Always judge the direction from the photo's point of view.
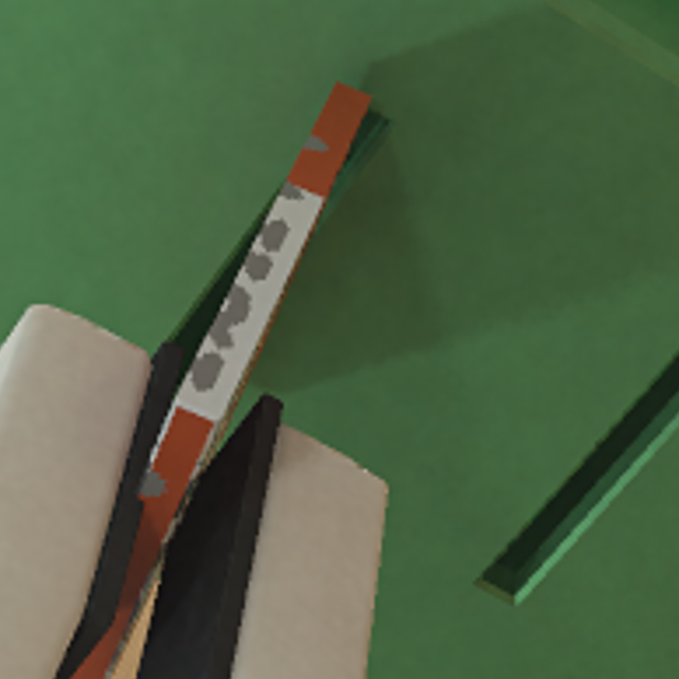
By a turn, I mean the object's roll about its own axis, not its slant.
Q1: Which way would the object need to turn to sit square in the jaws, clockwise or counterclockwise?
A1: clockwise
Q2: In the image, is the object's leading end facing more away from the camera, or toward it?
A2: away
